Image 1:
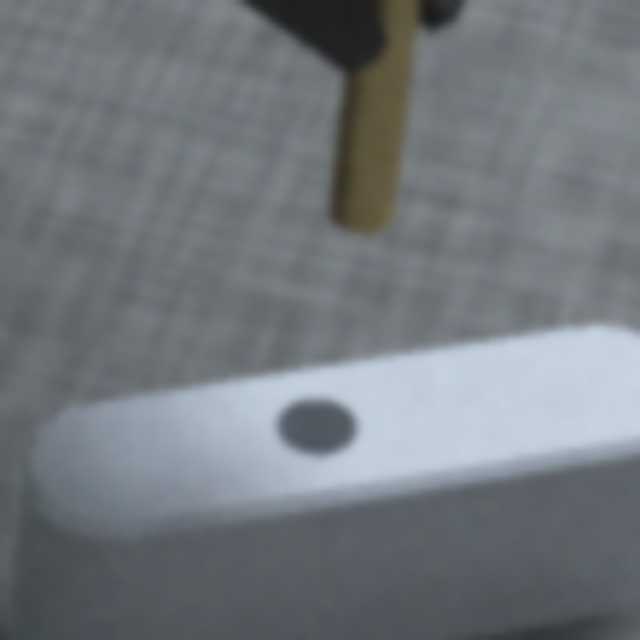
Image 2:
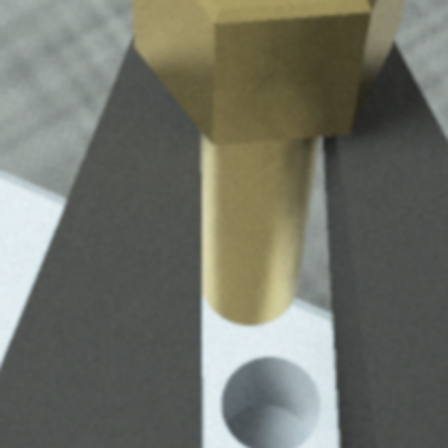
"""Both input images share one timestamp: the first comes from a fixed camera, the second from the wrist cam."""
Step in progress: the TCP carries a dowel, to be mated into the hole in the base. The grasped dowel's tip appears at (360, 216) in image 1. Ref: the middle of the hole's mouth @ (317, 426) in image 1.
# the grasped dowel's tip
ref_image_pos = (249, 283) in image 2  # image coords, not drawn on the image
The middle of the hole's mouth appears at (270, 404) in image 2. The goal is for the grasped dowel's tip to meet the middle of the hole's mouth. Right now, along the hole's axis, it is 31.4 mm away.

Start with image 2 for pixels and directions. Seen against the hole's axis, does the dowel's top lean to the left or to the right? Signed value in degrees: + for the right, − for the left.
0
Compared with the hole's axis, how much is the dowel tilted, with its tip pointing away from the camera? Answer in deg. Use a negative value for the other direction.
0
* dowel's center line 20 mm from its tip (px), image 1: (376, 83)
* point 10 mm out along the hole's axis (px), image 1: (324, 363)
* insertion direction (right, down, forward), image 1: [-0.15, 0.83, 0.53]
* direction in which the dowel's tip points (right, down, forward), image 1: [-0.15, 0.83, 0.53]
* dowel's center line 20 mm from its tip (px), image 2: (257, 177)
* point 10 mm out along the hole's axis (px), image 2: (275, 371)
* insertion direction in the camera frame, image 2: [0.00, 0.50, 0.86]
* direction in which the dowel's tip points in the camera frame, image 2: [0.00, 0.50, 0.86]
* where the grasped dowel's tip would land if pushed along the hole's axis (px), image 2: (240, 402)
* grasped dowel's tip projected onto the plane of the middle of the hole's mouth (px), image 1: (337, 416)
